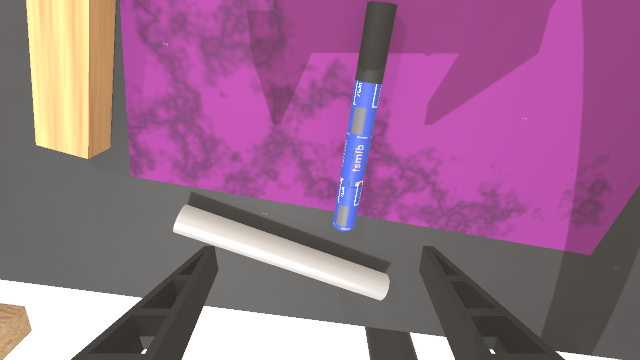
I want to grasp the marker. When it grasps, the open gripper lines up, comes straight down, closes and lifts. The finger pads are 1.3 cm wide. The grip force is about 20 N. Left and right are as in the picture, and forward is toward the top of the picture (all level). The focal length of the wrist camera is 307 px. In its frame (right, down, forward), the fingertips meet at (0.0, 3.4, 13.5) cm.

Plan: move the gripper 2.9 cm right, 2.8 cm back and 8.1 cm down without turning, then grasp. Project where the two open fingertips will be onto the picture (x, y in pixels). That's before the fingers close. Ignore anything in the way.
(296, 215) and (422, 216)

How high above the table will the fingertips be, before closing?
0.7 cm

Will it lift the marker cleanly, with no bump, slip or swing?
Yes.

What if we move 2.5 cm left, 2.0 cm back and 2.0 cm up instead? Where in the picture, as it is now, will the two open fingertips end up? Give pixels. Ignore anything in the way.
(147, 328) and (368, 328)

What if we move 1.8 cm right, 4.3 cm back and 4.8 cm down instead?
(277, 263) and (417, 263)

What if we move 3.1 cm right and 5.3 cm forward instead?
(279, 142) and (523, 143)

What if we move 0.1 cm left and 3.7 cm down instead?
(235, 214) and (399, 215)
